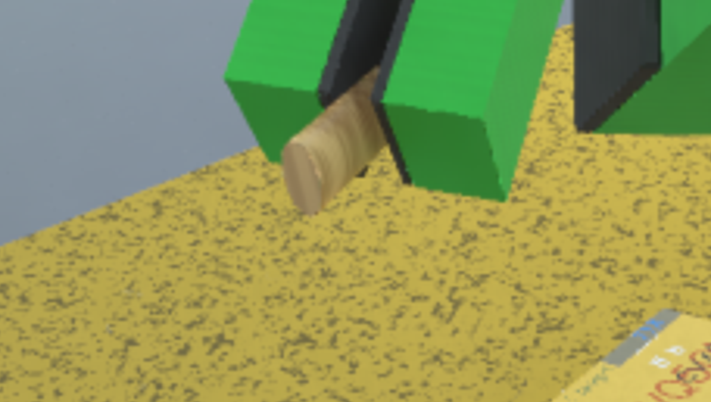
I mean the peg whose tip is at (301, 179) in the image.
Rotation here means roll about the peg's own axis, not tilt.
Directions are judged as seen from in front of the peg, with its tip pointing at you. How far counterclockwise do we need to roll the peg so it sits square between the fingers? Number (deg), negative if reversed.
-18
